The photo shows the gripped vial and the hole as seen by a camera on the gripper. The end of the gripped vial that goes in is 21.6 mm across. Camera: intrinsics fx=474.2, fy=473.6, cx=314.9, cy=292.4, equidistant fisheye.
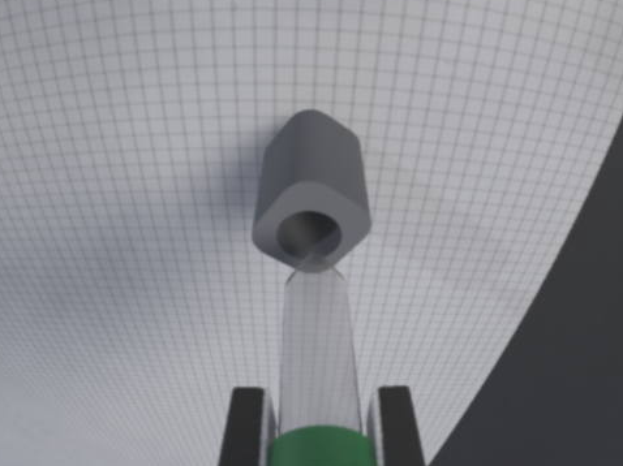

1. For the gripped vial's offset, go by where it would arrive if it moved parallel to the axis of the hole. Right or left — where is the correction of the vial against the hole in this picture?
Left
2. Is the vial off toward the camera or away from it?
away
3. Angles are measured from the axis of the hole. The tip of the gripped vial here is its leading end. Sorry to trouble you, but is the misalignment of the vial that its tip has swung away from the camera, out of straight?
Yes
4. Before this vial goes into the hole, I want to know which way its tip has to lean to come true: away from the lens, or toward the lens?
Toward the lens
